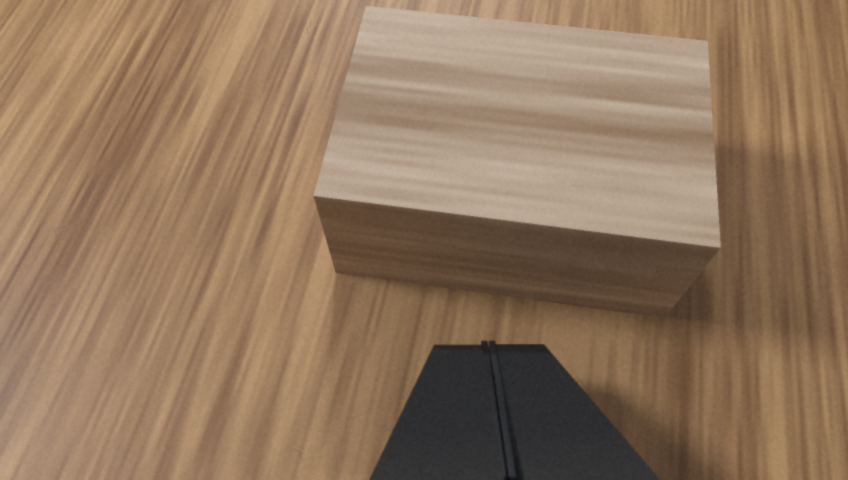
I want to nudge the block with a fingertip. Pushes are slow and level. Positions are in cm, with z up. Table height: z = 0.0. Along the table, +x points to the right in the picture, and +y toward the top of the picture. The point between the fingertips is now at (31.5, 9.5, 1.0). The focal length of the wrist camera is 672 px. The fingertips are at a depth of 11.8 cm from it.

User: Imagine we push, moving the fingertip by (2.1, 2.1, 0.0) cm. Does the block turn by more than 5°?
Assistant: Yes.

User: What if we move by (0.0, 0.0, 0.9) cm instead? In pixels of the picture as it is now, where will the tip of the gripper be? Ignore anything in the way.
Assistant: (491, 344)
